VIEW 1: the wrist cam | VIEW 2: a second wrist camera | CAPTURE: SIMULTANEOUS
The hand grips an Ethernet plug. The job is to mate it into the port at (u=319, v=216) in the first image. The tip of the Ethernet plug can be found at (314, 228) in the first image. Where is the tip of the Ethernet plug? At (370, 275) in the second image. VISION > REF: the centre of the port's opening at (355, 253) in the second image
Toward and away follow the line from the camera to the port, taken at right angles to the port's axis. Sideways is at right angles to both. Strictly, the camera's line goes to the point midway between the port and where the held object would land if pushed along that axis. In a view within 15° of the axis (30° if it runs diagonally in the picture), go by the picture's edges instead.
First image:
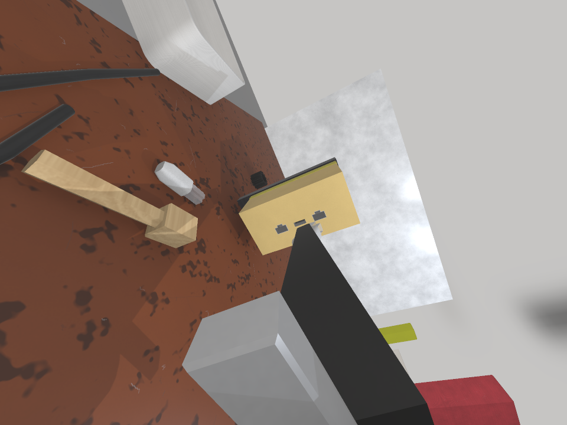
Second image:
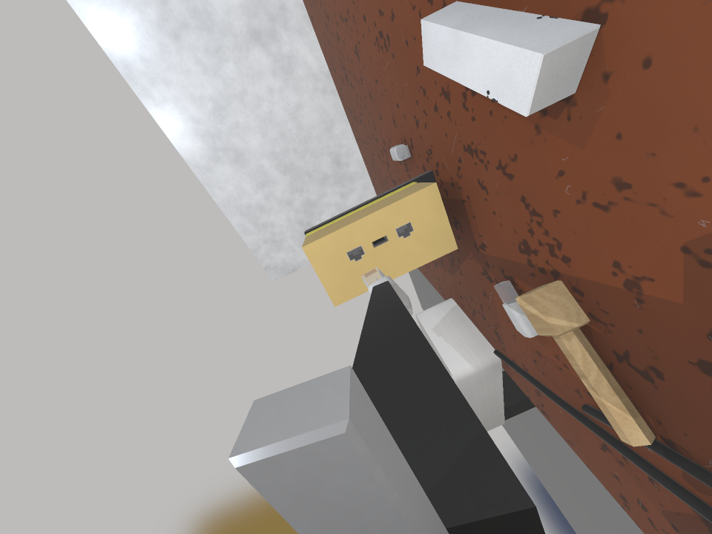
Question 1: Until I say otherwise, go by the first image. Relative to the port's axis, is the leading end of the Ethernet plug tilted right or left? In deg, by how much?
Can't tell exactly from this view: probably between 28 deg left and 19 deg right. A closer look or another angle would help.

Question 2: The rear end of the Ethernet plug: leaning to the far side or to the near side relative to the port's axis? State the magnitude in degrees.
Hard to tell from this view: probably between 30 deg to the near side and 16 deg to the far side. A closer look or another angle would help.

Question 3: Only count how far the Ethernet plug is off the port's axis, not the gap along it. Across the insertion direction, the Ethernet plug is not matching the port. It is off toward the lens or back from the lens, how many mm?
Toward the lens, 5.9 mm.
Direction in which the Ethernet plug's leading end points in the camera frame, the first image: [0.34, -0.23, 0.91]
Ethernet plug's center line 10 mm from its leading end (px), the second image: (377, 283)
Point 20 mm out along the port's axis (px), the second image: (359, 260)
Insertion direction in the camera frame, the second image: [-0.11, -0.31, 0.94]
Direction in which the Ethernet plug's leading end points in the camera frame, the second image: [-0.34, -0.44, 0.83]
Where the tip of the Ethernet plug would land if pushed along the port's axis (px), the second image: (363, 259)
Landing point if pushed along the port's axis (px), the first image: (313, 211)

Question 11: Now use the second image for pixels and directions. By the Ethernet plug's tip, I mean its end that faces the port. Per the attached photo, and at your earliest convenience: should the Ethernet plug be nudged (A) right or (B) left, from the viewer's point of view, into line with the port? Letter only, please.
B

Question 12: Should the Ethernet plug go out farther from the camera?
No
